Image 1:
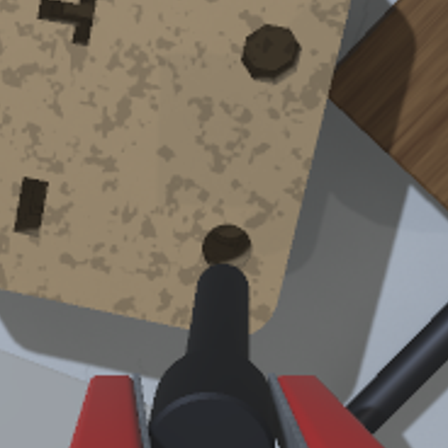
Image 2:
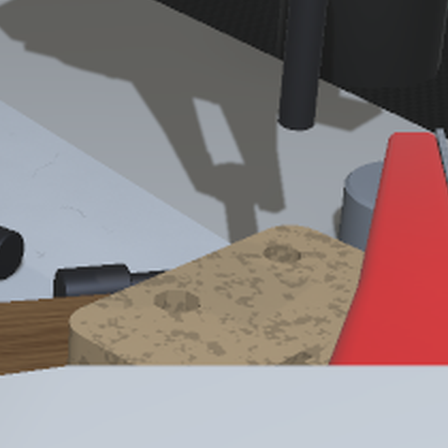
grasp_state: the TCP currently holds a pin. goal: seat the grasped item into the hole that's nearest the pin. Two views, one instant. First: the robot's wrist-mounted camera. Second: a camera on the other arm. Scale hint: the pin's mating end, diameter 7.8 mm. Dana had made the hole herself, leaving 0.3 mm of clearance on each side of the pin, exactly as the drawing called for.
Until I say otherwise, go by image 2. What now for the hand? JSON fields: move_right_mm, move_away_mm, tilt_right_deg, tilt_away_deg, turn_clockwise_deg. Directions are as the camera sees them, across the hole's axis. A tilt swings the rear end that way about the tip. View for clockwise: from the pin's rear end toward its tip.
{"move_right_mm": 0.0, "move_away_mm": 0.0, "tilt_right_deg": 0, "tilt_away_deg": 0, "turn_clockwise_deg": 0}
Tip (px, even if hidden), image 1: (222, 288)
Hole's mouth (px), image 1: (227, 248)
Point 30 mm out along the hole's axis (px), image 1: (222, 287)
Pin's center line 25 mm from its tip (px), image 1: (219, 330)
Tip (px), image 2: (295, 124)
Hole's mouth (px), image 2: (282, 254)
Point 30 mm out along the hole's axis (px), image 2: (295, 127)
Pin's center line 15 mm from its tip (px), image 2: (302, 57)
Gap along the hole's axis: 30.7 mm
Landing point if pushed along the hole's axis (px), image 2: (282, 254)
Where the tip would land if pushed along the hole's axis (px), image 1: (227, 248)
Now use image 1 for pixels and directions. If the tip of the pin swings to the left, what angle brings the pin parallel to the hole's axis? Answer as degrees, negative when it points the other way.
0
